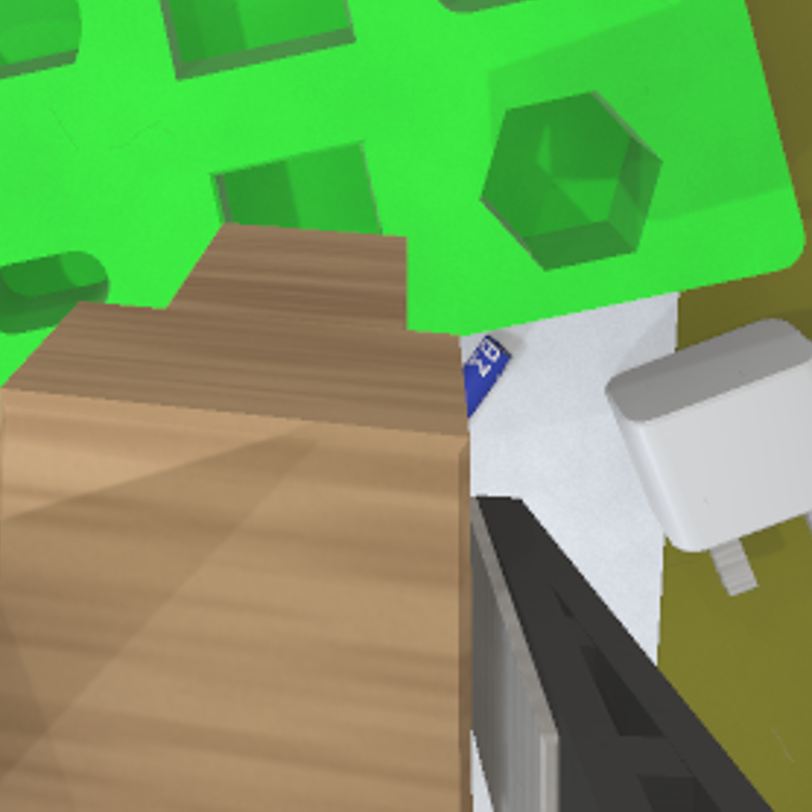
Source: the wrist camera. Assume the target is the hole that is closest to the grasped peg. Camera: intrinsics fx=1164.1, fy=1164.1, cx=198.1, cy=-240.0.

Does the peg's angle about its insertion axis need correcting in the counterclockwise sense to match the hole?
Yes.

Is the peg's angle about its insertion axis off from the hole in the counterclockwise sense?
No.

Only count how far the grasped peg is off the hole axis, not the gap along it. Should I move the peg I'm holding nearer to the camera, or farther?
I should move it farther.

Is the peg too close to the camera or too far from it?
Too close

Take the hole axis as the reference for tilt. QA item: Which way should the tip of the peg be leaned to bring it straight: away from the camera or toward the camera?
The tip should be leaned 5° toward the camera.

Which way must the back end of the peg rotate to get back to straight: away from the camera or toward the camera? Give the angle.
Away from the camera, 5°

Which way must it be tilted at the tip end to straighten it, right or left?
left

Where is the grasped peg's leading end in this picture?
(312,327)

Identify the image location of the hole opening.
(305,236)

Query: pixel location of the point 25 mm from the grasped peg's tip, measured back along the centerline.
(296,389)

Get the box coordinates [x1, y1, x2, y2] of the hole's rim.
[214, 144, 398, 329]

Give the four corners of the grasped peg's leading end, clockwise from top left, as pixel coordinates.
(223,222), (407,236), (407,436), (218,416)

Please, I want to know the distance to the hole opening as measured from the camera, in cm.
26.6 cm

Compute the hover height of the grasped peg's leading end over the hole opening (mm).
69.9 mm

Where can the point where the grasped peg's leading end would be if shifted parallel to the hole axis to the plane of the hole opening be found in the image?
(295,190)

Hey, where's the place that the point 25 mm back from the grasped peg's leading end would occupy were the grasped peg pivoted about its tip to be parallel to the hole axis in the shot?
(322,406)
